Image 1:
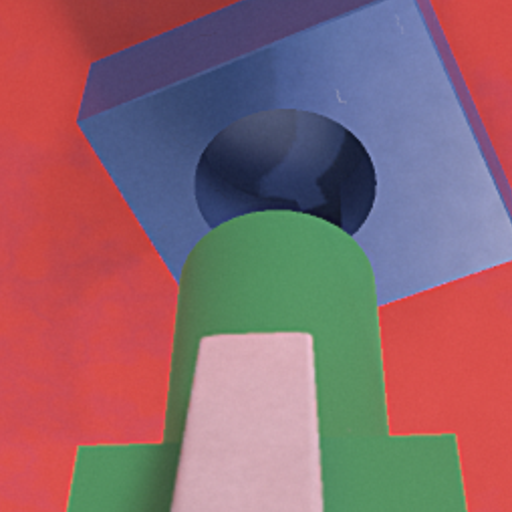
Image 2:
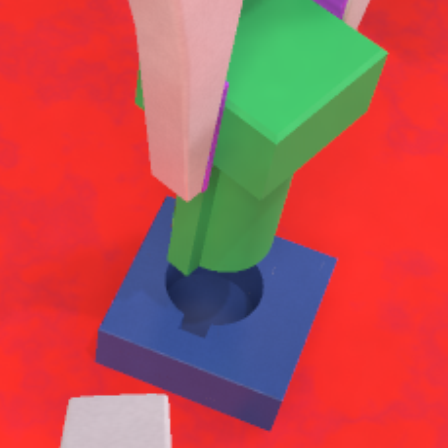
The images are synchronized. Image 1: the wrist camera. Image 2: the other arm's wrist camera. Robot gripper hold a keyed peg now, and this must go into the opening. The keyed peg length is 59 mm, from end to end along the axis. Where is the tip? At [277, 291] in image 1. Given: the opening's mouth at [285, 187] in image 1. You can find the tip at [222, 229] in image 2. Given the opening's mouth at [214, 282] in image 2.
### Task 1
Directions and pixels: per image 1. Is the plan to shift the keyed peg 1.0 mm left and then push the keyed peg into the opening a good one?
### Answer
No. That move goes the wrong way. Roll the keyed peg 22° counterclockwise, as seen from its tail end. Move the keyed peg 1.0 mm right. Then push it straight in.
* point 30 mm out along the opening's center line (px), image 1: [285, 333]
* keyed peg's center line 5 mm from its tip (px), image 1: [277, 317]
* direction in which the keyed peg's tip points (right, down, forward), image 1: [0.02, -0.56, 0.83]
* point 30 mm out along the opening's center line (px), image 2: [232, 209]
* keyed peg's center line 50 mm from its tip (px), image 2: [258, 78]
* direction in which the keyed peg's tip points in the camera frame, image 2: [-0.07, 0.53, 0.85]
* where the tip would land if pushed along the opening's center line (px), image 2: [210, 281]
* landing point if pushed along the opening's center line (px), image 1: [277, 190]
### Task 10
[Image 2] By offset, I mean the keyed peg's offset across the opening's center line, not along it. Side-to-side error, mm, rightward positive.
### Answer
-1.0 mm
